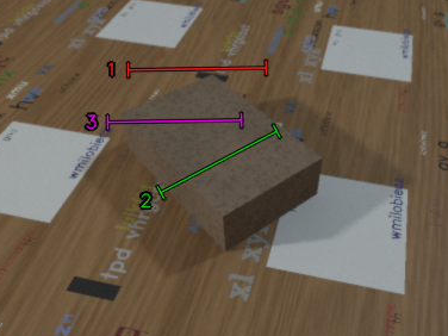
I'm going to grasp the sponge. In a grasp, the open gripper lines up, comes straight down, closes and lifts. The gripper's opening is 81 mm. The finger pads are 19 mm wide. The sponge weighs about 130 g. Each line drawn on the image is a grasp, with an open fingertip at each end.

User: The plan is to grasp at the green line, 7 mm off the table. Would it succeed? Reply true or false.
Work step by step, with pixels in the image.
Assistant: Open fingertips: (160, 192) and (276, 131)
Way in: clear.
The fingers overlap it by 20 mm from their tips.
Width at the pads: 62 mm
Once gripped, the pads press on it head-on.
Weight: about 130 g
Center of mass: (218, 153), 1 mm horizontally from the middle of where it's gripped
The pads can hold that.
Answer: true
